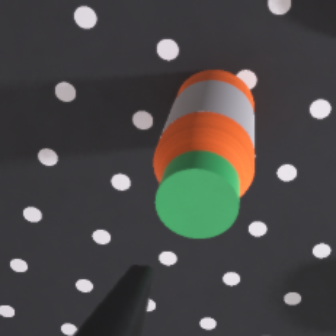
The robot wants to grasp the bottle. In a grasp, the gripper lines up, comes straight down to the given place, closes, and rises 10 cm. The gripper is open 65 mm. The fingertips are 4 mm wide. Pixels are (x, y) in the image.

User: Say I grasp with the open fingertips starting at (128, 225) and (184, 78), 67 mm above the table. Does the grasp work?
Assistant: No.
